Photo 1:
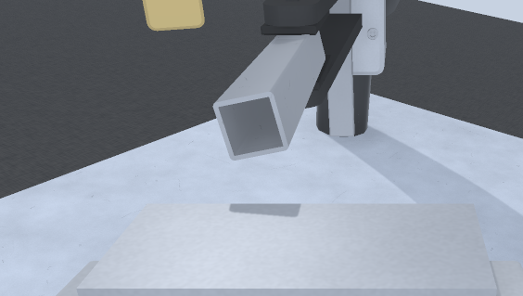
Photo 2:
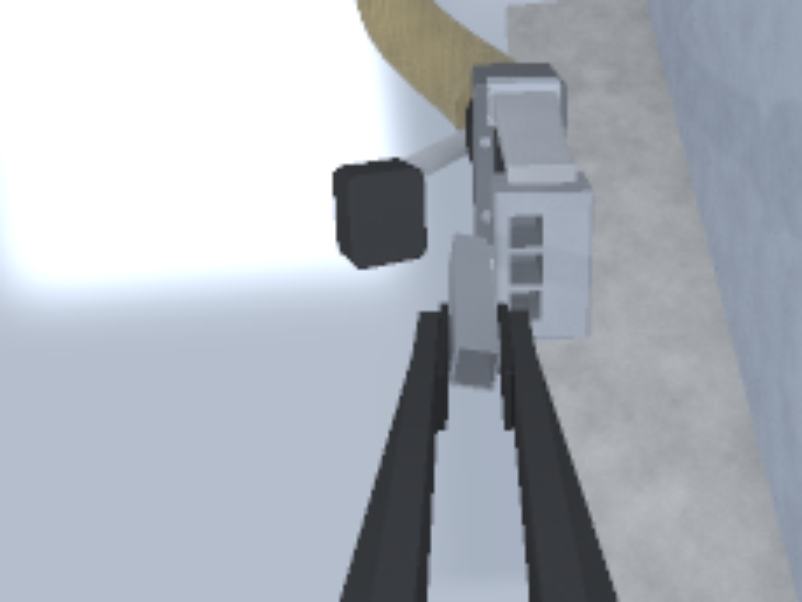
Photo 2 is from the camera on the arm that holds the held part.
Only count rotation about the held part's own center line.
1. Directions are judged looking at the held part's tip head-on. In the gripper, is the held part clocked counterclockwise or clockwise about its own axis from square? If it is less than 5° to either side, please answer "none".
Counterclockwise
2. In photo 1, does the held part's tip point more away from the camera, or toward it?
Toward
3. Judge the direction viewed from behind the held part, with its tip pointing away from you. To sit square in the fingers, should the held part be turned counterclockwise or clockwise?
Counterclockwise
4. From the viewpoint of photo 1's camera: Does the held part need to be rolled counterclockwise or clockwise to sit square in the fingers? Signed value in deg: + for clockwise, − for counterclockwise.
11.2
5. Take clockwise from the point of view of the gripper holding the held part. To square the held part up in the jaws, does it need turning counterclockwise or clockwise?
Counterclockwise
